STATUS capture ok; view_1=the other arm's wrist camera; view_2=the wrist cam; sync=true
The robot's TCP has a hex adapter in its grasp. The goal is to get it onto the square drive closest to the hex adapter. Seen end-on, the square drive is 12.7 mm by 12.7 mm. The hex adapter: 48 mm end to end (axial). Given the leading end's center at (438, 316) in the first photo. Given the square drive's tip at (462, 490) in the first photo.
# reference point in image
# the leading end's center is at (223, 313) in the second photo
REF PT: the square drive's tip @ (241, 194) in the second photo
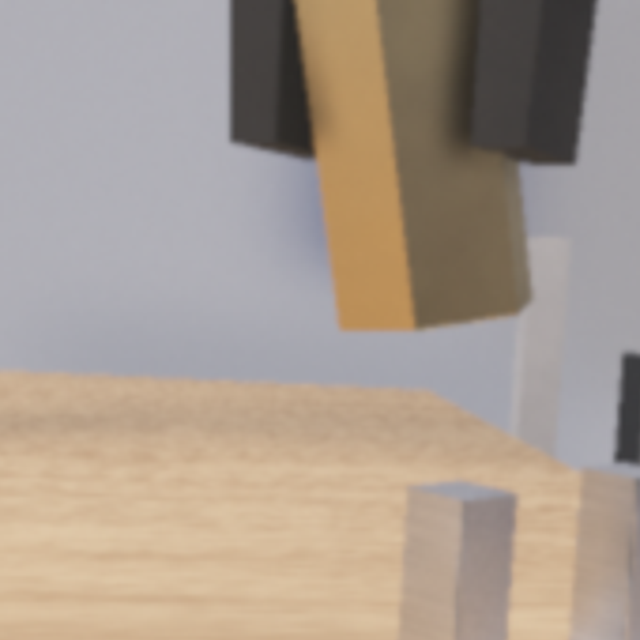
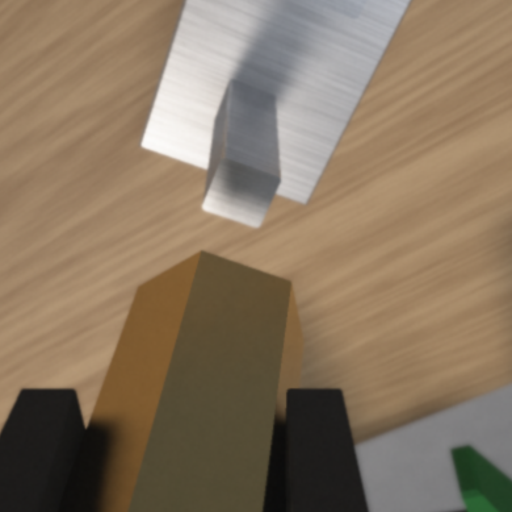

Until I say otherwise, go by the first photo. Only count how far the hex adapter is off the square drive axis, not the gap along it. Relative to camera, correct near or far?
Far

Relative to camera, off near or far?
Near

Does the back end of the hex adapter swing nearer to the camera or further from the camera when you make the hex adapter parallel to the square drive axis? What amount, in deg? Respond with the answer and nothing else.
Further, 5°

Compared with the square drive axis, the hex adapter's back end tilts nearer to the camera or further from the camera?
Nearer

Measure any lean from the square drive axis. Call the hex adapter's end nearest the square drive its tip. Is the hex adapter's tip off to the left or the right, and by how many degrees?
The right, 10°

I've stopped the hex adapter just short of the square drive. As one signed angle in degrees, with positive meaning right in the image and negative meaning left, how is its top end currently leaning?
-10°

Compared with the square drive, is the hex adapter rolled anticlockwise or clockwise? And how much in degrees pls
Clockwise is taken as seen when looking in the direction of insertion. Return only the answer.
Anticlockwise, 2°
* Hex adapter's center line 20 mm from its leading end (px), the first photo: (422, 180)
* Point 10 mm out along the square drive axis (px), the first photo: (466, 426)
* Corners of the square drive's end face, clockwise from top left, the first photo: (404, 486), (460, 480), (520, 493), (465, 500)
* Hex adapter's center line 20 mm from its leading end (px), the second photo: (200, 413)
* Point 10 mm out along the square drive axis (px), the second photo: (240, 220)
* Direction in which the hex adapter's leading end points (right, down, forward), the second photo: [0.13, -0.71, 0.69]
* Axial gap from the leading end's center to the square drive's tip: 27.0 mm
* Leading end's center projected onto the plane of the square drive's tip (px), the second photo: (228, 228)
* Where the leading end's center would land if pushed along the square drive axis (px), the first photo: (426, 495)

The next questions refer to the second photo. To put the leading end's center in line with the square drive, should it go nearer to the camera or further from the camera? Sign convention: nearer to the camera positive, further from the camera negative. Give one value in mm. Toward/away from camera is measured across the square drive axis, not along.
8.3

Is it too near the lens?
No
